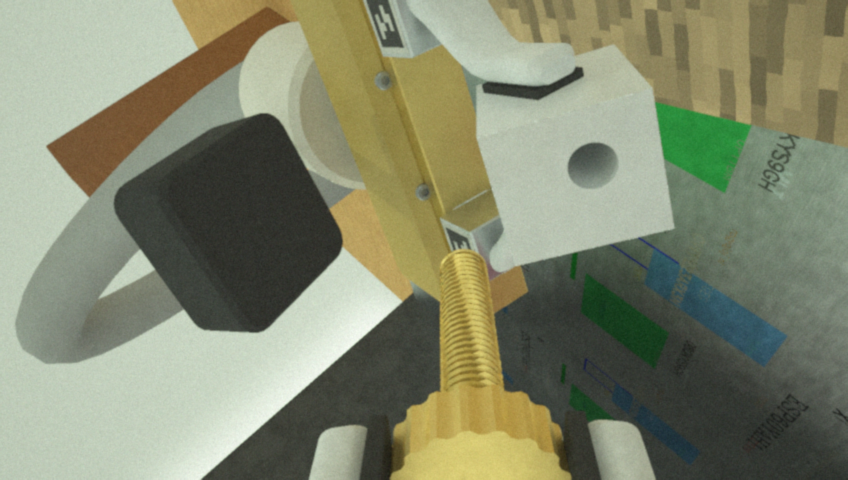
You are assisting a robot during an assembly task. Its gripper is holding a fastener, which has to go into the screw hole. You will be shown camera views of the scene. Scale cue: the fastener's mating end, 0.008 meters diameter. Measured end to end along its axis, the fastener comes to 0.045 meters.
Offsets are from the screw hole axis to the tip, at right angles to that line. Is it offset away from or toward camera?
Away

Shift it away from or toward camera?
Toward

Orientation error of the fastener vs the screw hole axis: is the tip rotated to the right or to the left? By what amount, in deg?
left, 3°

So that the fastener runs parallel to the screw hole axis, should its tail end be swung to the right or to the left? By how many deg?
left, 3°

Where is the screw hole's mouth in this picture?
(592, 166)

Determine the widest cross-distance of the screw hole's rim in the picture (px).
52 px

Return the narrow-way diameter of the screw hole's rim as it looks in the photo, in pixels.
45 px

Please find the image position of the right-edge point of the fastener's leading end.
(486, 264)

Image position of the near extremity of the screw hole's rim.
(590, 142)

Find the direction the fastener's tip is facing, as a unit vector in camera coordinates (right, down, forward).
[0.01, -0.49, 0.87]

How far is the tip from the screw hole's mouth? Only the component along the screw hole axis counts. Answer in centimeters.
2.09 cm

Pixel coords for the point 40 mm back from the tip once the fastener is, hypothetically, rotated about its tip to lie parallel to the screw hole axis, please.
(457, 459)

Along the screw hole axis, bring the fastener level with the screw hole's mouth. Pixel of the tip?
(465, 211)

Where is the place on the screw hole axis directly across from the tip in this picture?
(614, 218)

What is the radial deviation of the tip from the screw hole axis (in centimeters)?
2.53 cm
